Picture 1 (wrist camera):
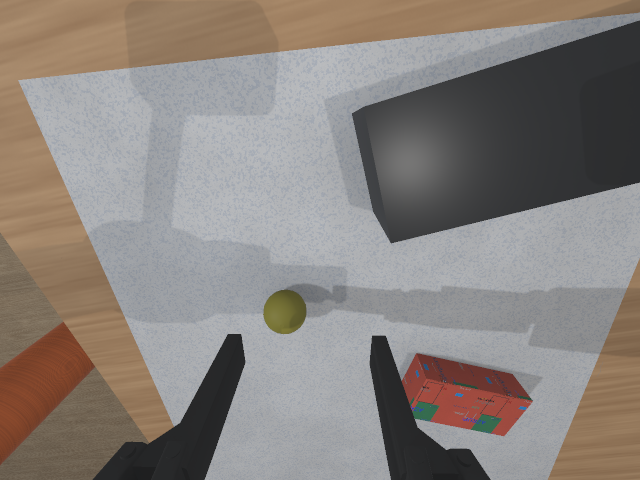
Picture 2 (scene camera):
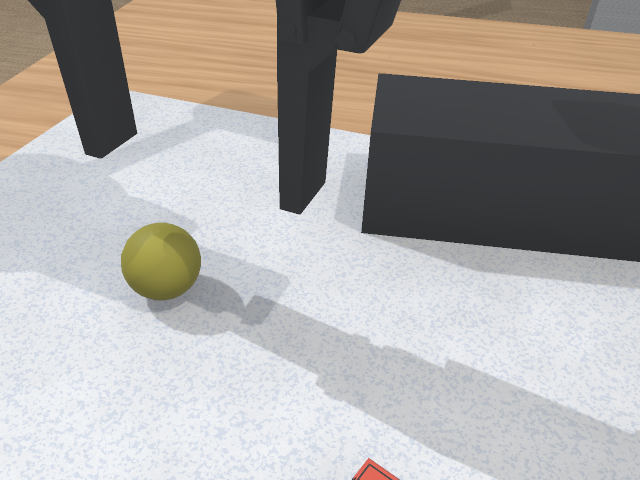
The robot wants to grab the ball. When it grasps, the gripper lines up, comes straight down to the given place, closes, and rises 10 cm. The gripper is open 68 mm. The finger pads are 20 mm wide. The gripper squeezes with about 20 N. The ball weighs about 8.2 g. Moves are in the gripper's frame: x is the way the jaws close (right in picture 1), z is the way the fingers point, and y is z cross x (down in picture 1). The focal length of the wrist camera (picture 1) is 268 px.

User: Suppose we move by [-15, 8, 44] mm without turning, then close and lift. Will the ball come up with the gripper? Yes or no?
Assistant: Yes

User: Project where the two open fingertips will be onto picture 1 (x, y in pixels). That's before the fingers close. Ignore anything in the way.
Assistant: [241, 310] and [338, 311]

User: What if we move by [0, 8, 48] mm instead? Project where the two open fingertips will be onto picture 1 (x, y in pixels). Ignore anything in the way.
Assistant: [263, 306] and [359, 307]
